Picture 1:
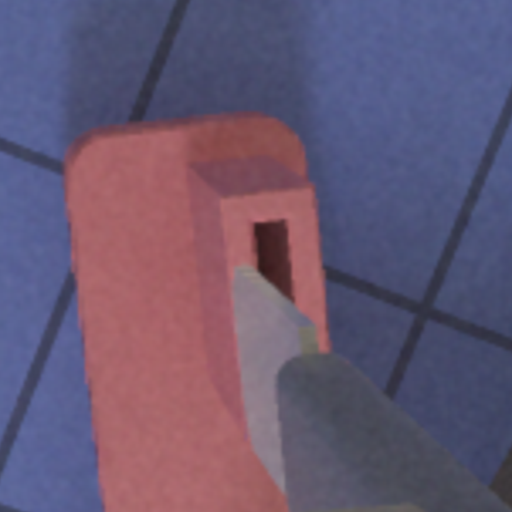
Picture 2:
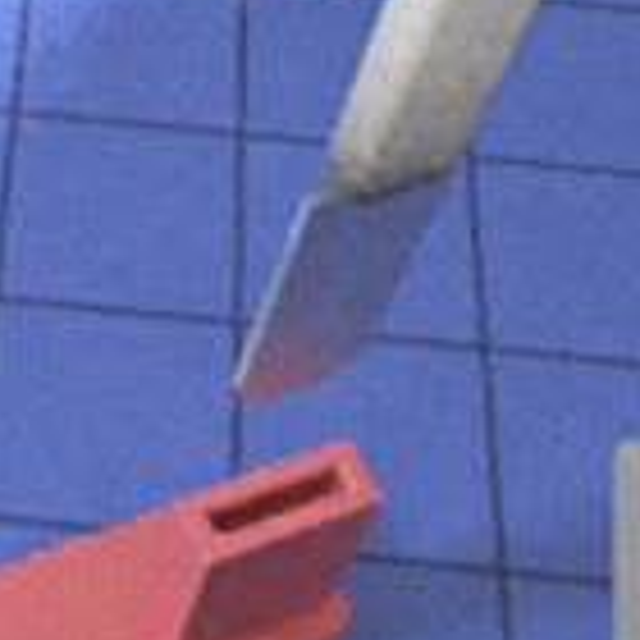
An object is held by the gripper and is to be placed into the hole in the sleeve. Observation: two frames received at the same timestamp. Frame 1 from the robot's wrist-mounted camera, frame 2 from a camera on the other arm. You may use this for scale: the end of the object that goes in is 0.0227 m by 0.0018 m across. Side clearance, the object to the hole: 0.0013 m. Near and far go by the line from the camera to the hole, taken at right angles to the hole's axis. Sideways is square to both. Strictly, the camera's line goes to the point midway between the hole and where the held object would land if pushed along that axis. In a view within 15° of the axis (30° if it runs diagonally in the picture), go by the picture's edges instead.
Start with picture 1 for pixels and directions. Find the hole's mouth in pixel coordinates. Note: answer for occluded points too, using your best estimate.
(280, 314)

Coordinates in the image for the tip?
(241, 346)

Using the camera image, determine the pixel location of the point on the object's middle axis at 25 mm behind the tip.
(272, 383)

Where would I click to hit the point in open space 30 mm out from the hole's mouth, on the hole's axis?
(314, 353)

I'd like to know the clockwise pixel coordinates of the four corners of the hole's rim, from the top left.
(254, 223), (287, 219), (305, 403), (273, 407)

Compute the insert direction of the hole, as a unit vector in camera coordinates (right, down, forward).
[-0.17, -0.20, 0.97]

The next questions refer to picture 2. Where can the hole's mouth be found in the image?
(280, 499)

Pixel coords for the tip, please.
(289, 390)

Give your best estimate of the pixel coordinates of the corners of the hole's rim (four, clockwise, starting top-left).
(207, 513), (339, 465), (352, 486), (219, 535)

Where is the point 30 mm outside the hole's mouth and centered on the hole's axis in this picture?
(320, 409)

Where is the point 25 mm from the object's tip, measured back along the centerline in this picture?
(328, 303)

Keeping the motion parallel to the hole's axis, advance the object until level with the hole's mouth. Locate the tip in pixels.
(261, 459)

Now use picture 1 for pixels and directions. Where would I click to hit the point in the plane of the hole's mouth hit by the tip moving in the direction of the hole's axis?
(220, 317)

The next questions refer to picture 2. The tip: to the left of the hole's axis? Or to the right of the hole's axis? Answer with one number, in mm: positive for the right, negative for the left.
-5.6

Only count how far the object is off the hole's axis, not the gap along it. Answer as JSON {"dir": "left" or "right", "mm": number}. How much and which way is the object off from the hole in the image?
{"dir": "left", "mm": 5.6}

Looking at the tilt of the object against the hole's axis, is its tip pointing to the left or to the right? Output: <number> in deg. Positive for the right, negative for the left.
-1.0

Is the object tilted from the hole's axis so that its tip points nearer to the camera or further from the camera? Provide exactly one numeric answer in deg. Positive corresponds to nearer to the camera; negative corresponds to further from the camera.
-0.4

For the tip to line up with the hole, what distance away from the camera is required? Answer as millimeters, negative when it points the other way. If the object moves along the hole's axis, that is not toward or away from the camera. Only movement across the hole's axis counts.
-5.8

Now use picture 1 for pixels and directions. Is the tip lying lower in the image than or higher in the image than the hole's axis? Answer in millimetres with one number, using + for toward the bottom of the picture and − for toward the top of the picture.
0.2

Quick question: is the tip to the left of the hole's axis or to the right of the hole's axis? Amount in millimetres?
8.1 mm left

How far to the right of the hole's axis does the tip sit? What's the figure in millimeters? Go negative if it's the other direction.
-8.1
